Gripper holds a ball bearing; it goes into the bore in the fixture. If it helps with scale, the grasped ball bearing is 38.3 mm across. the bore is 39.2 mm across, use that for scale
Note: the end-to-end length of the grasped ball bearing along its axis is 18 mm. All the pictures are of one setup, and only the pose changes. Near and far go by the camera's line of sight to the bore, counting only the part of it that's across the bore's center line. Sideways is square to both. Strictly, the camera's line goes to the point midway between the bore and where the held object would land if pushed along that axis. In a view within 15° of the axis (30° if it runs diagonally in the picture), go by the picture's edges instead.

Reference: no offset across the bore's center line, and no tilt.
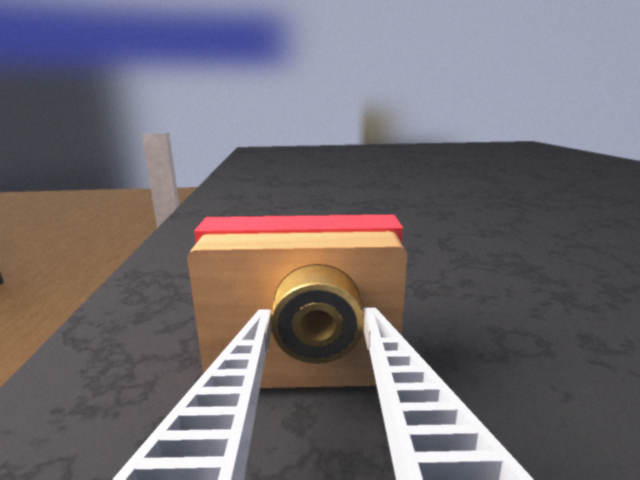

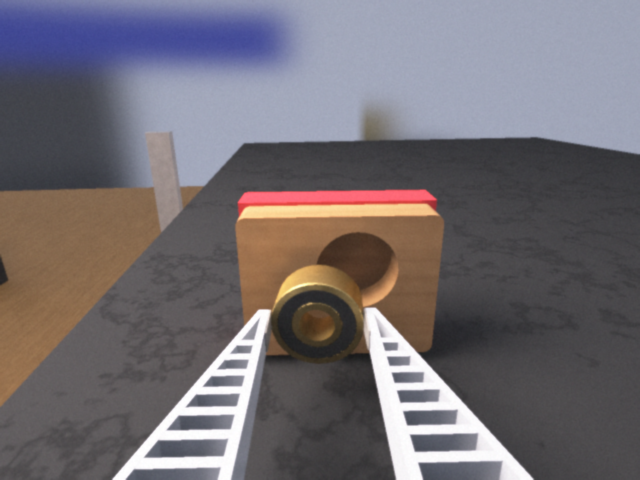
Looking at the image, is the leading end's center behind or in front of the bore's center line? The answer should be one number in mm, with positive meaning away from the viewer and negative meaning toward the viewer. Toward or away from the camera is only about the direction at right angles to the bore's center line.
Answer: 7.7
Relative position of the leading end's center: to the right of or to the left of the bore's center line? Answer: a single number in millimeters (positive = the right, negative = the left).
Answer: -18.8
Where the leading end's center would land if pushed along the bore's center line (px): (319, 290)
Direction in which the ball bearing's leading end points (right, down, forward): [0.07, -0.35, 0.93]

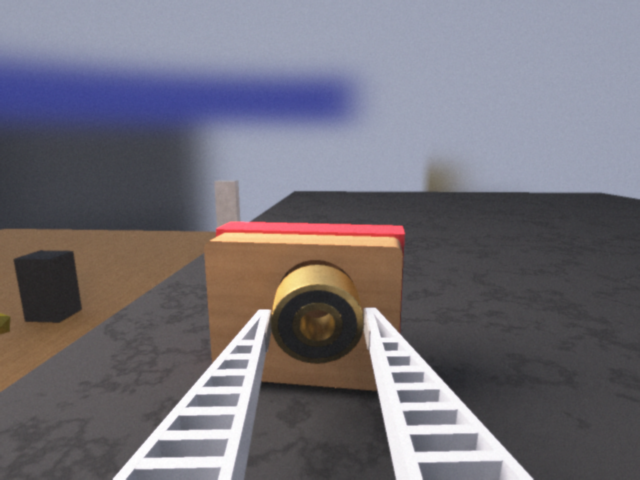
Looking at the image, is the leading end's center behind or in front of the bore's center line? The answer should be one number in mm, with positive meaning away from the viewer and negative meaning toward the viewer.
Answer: -2.4
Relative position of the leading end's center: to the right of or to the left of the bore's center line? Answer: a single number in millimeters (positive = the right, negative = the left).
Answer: 0.8
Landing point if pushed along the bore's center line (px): (320, 295)
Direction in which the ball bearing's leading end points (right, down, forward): [-0.02, -0.35, 0.94]

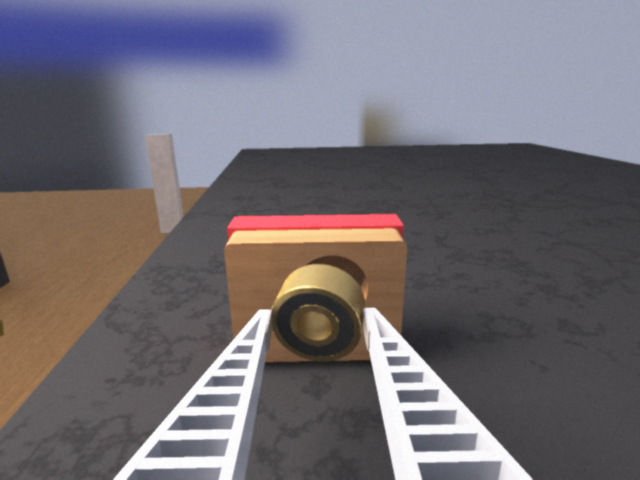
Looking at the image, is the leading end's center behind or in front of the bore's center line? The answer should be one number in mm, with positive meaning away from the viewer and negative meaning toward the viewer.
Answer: -11.3
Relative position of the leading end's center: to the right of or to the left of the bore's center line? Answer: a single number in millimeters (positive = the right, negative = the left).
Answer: -4.8
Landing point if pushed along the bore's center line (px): (321, 270)
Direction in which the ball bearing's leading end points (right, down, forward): [0.19, -0.44, 0.88]

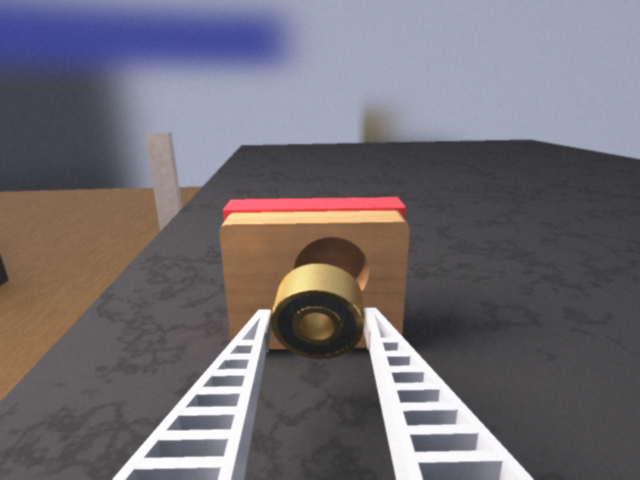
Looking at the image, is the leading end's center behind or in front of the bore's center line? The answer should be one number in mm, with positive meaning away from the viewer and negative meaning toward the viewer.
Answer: -0.6
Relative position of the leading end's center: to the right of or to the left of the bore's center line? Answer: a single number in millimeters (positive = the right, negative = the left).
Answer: -6.1
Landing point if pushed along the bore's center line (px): (319, 272)
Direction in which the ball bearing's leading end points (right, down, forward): [0.08, -0.50, 0.86]

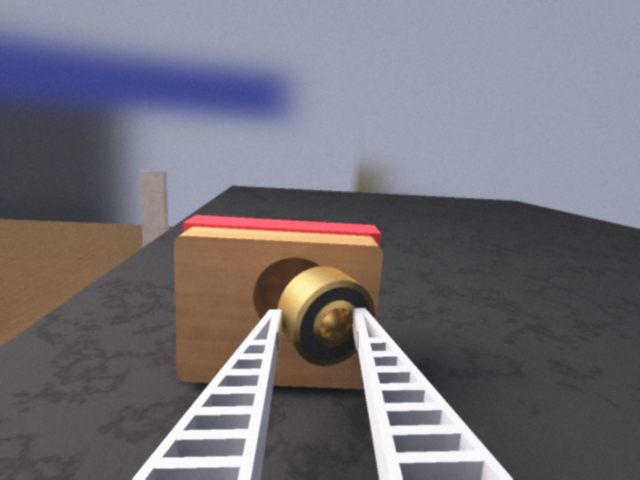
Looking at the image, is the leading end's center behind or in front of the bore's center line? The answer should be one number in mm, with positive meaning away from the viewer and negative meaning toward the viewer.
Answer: 0.8
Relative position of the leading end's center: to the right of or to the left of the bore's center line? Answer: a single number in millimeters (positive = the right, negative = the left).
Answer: 10.4
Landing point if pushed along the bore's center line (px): (317, 300)
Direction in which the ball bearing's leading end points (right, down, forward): [-0.44, -0.25, 0.86]

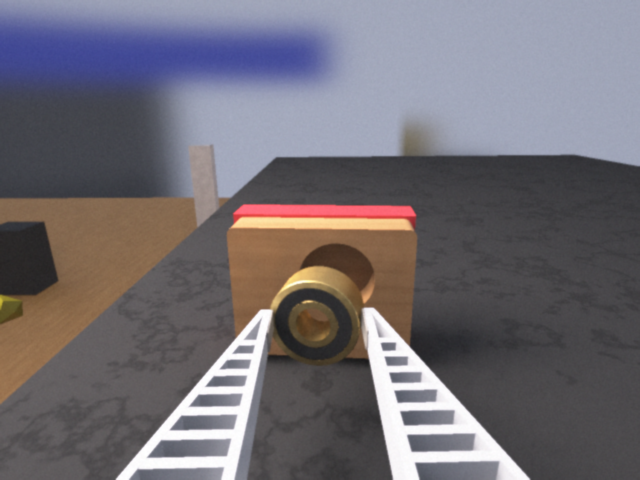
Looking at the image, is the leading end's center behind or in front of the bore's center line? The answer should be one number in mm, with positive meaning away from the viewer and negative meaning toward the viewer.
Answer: 2.4
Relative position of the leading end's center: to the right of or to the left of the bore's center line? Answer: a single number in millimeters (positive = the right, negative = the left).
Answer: -5.2
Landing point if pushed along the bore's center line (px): (325, 282)
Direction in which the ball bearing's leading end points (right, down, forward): [0.21, -0.26, 0.94]
